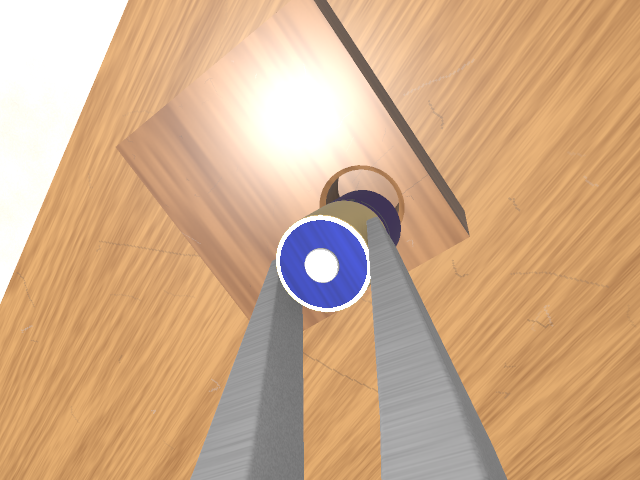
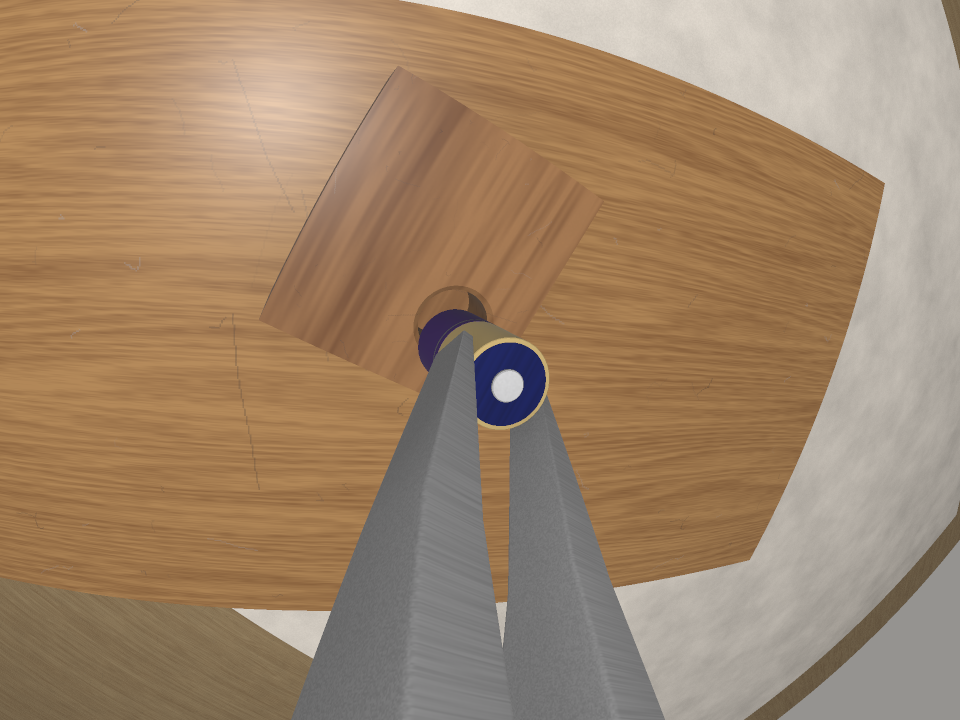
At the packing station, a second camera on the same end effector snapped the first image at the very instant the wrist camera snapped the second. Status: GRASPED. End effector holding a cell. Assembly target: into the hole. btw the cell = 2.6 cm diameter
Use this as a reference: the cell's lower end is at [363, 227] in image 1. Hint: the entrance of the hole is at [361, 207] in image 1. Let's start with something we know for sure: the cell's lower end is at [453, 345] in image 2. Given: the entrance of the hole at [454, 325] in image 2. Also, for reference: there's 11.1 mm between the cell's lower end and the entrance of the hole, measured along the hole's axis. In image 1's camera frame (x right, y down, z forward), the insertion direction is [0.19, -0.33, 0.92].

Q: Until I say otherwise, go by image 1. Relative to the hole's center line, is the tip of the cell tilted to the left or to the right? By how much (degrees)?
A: 8° right

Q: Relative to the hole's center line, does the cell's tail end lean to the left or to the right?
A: Left

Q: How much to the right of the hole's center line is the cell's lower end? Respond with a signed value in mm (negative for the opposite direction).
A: 3

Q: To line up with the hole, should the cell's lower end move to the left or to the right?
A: Left

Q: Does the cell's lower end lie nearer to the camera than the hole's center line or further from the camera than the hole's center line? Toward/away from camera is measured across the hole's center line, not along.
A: Further

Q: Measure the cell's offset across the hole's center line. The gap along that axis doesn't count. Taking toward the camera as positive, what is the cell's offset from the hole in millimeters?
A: -3 mm

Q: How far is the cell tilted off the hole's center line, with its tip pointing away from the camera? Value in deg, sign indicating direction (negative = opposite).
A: 4

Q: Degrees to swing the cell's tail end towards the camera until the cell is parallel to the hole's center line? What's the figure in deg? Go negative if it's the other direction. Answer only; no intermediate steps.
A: -4
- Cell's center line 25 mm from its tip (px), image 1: [345, 243]
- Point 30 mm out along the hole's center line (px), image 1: [349, 234]
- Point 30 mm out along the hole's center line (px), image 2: [474, 355]
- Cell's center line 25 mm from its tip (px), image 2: [476, 362]
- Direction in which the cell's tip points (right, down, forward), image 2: [-0.33, -0.24, 0.91]
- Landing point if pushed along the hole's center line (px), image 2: [447, 334]
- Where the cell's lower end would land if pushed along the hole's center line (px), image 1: [366, 217]

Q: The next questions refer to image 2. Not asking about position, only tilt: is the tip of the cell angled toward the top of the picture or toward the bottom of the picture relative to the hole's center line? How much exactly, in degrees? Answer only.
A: 8° down

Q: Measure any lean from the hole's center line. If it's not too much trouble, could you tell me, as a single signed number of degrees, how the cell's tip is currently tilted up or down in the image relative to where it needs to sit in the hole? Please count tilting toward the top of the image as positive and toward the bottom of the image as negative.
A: -8°
